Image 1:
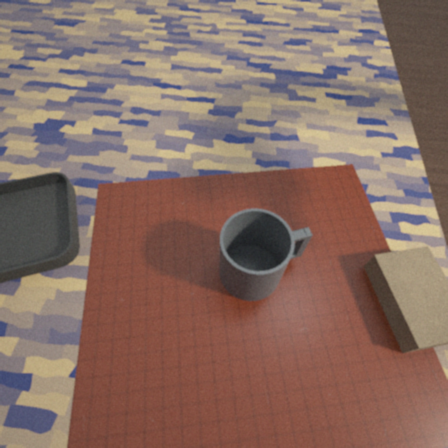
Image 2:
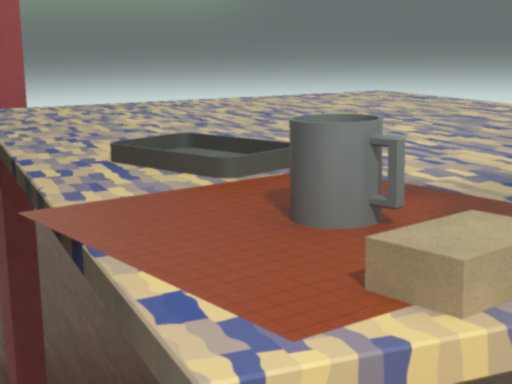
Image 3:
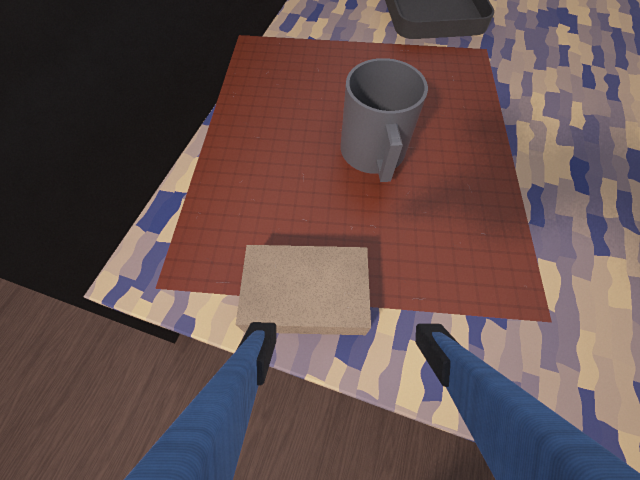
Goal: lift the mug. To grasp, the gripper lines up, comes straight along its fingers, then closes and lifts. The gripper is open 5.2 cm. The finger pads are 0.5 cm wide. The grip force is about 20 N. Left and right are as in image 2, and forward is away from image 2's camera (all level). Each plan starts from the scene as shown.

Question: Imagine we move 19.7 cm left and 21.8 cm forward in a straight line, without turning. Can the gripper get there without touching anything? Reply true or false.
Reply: true

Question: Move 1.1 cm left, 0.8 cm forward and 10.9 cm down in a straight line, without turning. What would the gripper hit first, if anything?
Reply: Nothing

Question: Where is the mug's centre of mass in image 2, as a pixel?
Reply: (341, 177)

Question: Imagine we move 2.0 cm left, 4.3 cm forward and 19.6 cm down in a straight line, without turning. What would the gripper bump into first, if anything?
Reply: The box

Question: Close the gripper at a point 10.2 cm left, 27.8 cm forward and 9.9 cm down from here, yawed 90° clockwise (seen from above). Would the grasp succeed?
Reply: No.

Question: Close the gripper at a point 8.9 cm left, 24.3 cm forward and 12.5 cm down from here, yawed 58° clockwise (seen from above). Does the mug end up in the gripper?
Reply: Yes

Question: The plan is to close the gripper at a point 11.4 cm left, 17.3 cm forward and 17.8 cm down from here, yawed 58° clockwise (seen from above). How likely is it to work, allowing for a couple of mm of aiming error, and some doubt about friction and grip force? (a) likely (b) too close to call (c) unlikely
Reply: c

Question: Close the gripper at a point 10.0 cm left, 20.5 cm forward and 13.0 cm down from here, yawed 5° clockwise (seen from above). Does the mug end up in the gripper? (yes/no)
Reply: yes

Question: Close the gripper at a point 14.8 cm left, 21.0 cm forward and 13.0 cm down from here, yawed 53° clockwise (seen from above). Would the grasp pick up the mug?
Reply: No.

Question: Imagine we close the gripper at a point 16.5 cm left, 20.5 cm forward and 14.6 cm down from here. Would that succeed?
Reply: No.
